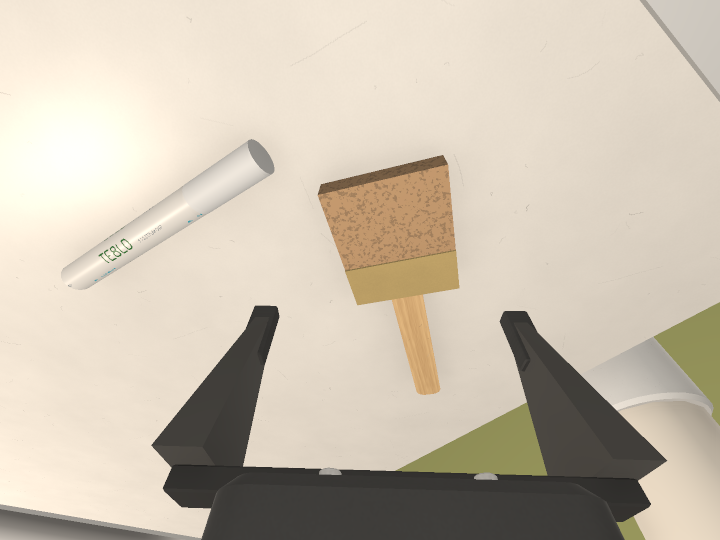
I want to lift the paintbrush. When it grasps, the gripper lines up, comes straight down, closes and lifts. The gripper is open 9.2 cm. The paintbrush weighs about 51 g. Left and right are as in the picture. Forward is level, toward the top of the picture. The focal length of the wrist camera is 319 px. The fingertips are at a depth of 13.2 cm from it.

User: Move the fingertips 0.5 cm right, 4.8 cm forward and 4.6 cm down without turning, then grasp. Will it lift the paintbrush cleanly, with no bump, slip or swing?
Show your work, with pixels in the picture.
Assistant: Open fingertips: (295, 158) and (507, 161)
Their height above the table: 0.8 cm
Way in: clear.
The fingers overlap it by 0.4 cm from their tips.
They only catch its edge, so the first finger pushes it aside.
Answer: No

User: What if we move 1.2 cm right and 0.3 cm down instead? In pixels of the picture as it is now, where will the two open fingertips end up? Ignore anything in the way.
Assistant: (307, 305) and (526, 310)
